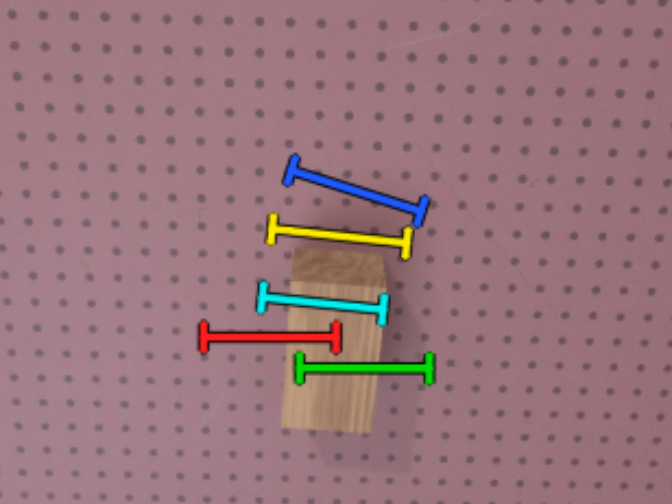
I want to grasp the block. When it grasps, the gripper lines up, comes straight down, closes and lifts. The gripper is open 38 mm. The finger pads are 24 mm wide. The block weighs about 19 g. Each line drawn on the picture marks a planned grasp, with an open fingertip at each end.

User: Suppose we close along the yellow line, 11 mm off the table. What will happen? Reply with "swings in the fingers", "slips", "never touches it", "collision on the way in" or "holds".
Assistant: holds
